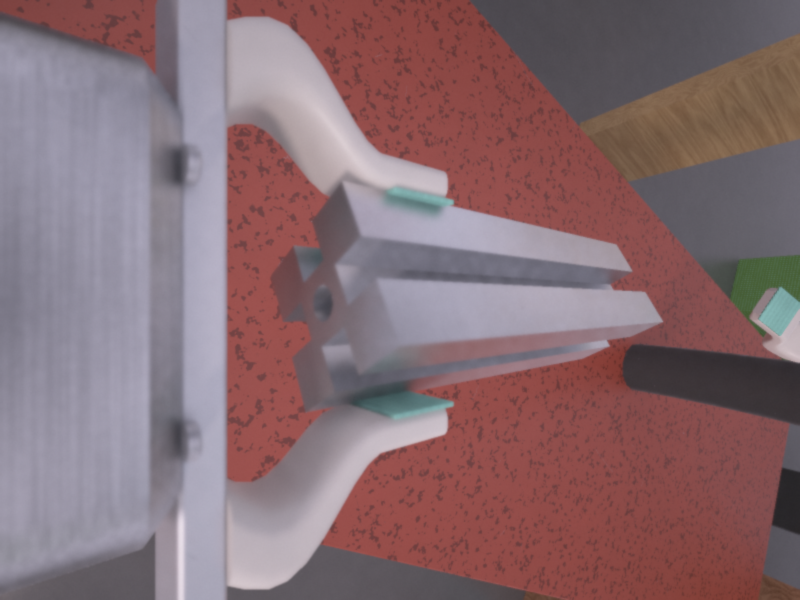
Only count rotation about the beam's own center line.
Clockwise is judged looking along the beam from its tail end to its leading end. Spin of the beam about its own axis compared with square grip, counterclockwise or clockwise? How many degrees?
counterclockwise, 28.6°
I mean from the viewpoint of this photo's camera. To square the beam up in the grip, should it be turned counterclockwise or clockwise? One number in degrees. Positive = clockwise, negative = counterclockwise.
28.6
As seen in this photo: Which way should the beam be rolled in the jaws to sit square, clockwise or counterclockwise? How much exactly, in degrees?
clockwise, 28.6°
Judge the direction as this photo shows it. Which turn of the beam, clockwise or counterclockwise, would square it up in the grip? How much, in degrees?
clockwise, 28.6°
